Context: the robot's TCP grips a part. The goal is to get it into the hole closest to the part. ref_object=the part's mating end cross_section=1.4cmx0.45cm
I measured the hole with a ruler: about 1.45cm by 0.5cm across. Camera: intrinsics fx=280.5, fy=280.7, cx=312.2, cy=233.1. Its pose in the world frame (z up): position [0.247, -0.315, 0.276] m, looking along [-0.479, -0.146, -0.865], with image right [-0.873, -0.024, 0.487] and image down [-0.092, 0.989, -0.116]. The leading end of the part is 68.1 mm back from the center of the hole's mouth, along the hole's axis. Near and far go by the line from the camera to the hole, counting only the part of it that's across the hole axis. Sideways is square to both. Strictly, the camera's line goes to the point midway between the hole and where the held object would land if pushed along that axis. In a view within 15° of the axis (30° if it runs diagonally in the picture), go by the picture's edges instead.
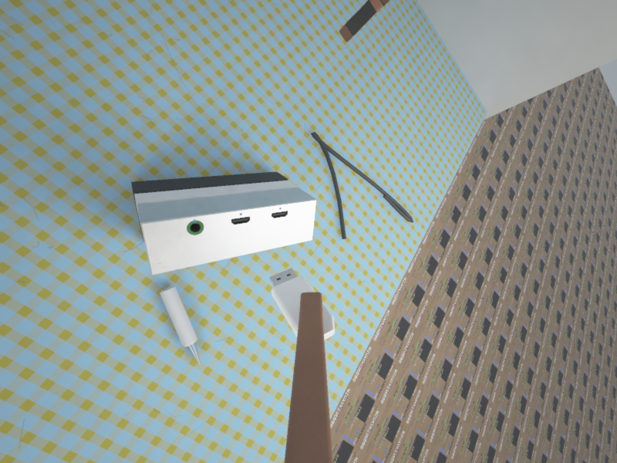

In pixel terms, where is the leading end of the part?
(280,274)

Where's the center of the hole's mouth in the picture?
(240,220)

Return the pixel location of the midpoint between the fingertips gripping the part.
(312,314)

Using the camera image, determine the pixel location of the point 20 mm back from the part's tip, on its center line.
(297,299)

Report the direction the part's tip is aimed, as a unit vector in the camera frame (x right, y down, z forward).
[-0.51, -0.54, 0.67]

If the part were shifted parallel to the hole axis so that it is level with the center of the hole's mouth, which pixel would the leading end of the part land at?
(240,225)

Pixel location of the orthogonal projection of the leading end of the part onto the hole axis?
(281,268)

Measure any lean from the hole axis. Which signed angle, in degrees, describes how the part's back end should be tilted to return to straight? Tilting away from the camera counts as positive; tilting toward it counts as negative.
-6°

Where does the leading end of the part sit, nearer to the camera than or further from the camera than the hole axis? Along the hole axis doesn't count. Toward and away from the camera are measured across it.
further

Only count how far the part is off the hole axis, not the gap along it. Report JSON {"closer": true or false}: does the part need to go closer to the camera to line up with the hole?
{"closer": true}

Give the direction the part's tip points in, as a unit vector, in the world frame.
[0.17, -0.62, -0.76]

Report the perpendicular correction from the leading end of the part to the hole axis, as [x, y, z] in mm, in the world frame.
[0.7, -3.3, 2.2]

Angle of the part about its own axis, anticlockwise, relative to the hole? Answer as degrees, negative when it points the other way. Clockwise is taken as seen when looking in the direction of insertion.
9

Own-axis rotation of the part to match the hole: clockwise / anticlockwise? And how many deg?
clockwise, 9 degrees

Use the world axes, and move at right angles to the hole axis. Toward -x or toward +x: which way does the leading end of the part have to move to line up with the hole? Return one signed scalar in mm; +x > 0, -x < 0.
0.7

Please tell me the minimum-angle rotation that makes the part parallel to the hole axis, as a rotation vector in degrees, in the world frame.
[7, 2, 0]
